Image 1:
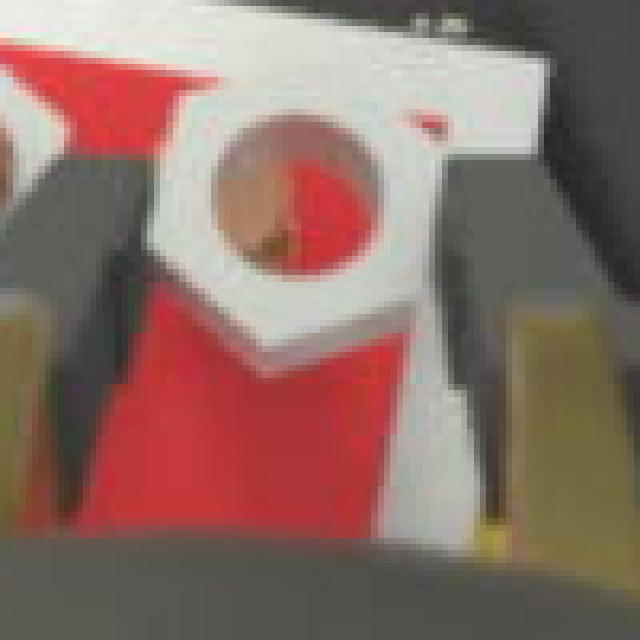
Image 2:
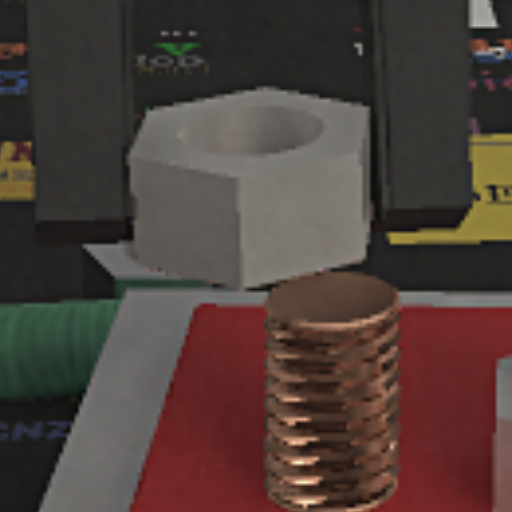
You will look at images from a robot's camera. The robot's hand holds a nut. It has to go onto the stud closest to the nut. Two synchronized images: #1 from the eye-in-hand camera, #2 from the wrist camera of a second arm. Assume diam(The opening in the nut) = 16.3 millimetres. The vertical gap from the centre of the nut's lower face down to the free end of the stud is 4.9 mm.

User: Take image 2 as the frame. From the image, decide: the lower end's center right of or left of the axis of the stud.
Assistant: Left
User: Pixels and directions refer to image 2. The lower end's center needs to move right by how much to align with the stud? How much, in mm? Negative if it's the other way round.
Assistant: 9
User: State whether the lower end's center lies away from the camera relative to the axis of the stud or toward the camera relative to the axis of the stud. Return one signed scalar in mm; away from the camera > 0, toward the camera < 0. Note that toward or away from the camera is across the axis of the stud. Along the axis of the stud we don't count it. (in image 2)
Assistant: 6
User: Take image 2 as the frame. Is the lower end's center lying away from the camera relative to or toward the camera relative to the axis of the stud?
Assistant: Away
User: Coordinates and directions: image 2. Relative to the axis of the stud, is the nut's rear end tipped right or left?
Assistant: Left
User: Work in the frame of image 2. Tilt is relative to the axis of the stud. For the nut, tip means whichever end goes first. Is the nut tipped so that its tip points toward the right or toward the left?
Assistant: Its tip points toward the right.
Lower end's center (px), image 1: (292, 236)
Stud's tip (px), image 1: (216, 185)
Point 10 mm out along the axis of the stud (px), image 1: (212, 153)
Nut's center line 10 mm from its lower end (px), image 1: (296, 206)
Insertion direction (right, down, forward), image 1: [-0.01, 0.35, 0.94]
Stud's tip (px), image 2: (332, 297)
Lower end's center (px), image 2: (258, 238)
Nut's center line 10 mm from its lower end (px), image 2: (254, 159)
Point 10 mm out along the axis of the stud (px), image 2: (333, 217)
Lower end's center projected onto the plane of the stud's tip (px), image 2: (258, 277)
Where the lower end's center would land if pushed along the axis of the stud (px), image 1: (292, 250)
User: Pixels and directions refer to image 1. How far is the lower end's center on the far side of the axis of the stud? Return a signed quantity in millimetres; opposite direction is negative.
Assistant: -8
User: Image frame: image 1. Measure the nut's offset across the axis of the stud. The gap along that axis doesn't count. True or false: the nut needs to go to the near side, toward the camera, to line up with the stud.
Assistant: False
